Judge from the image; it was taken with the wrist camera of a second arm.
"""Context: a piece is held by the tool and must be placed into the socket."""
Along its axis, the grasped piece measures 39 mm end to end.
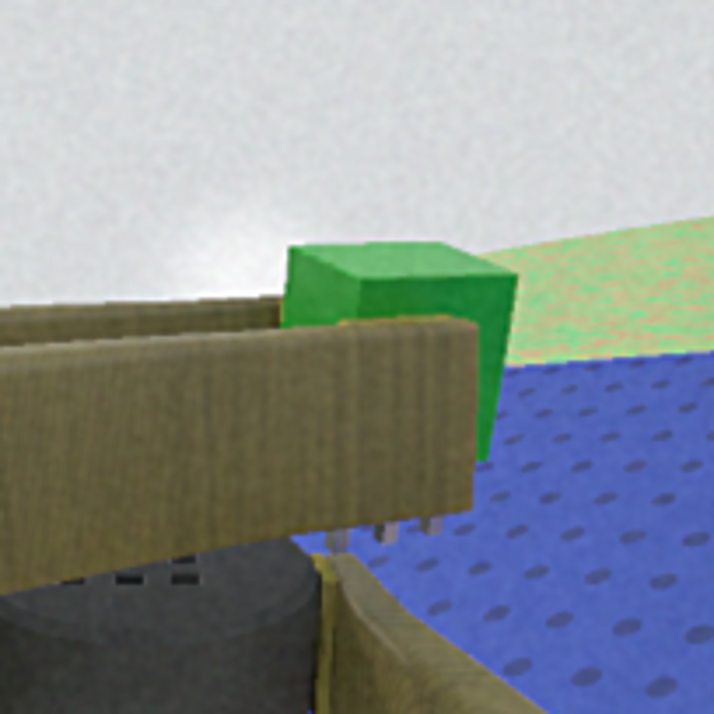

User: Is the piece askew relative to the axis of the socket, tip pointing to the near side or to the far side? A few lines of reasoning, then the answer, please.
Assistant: If it were straight, the piece would be seen about 70° from end-on
It's seen about 64° from end-on
Its tail end leans 70 - 64 = 6° to the near side, so its tip points to the far side
Final answer: far side

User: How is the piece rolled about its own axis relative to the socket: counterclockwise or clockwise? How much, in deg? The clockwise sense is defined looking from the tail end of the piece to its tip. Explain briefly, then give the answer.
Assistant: Across its tip, its midline runs from [313, 537] to [420, 518]
Matched to the socket, that would run from [304, 524] to [430, 530]
So it's rolled about 24° counterclockwise
Final answer: counterclockwise, 24°

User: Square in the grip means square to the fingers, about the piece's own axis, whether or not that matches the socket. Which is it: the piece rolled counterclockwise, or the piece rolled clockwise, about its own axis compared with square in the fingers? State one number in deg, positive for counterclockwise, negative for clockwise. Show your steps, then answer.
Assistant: Across its tip, its midline runs from [313, 537] to [420, 518]
Square in the fingers, that would run from [307, 530] to [426, 524]
So it's rolled about 12° counterclockwise
Final answer: 12

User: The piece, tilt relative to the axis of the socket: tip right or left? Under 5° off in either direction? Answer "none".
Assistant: none

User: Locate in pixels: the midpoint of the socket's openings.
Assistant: [129, 567]

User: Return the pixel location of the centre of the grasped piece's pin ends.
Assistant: [368, 527]

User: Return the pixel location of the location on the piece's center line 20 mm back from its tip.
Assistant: [387, 395]

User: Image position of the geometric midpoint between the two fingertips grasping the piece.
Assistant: [412, 391]

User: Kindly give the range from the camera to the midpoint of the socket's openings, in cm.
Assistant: 16.3 cm

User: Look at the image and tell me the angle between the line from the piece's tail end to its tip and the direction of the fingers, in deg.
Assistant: 93°

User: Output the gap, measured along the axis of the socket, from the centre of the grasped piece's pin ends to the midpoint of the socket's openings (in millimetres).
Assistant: 7.0 mm

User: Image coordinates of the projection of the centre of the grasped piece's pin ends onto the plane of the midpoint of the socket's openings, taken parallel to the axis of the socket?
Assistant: [364, 573]

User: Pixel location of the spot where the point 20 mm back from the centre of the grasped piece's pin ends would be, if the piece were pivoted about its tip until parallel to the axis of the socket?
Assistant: [377, 389]

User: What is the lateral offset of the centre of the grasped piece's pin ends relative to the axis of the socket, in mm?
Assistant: 33.8 mm
